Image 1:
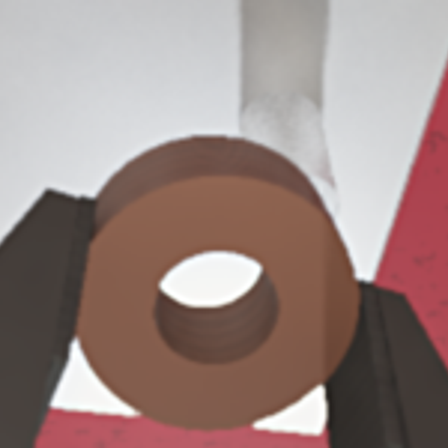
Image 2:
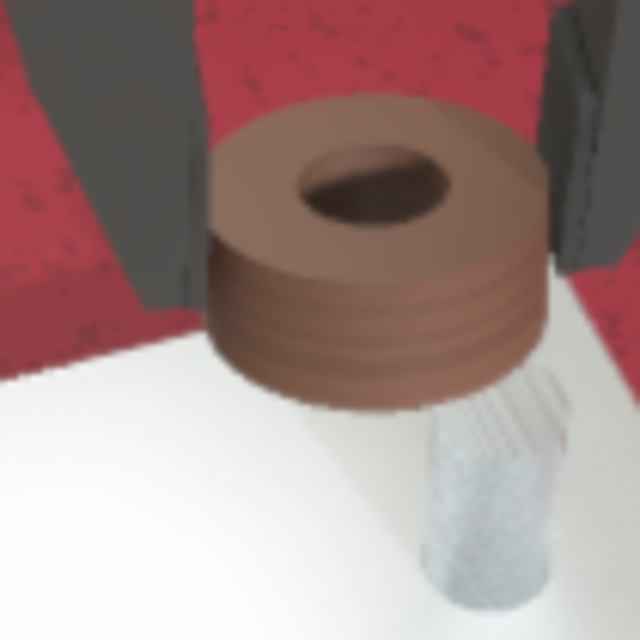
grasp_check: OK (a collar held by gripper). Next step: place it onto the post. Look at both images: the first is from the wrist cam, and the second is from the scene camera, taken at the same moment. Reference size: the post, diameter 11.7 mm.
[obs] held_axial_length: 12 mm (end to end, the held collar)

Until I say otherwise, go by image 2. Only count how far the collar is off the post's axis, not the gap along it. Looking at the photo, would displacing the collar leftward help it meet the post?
No
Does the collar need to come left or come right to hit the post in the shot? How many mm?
Right, 11 mm
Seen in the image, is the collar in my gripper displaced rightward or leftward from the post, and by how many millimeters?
Leftward, 11 mm
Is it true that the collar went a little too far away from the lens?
No
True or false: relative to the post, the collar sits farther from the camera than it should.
False
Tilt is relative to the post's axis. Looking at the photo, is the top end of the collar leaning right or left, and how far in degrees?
Left, 4°
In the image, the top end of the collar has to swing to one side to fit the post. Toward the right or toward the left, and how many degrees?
Toward the right, 4°
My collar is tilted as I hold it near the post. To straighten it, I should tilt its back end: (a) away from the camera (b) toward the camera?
b
